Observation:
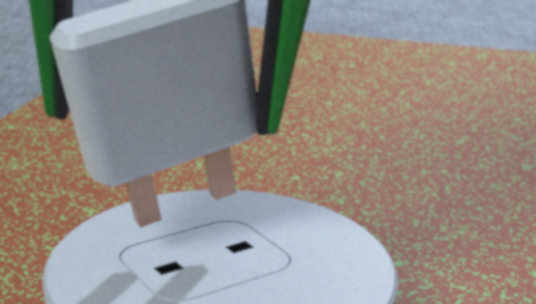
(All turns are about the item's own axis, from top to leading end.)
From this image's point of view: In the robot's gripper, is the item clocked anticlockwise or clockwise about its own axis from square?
Anticlockwise
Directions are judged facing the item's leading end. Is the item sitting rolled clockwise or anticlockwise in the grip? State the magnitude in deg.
Clockwise, 25°
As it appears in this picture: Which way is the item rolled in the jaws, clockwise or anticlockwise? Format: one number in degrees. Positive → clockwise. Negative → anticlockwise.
-25
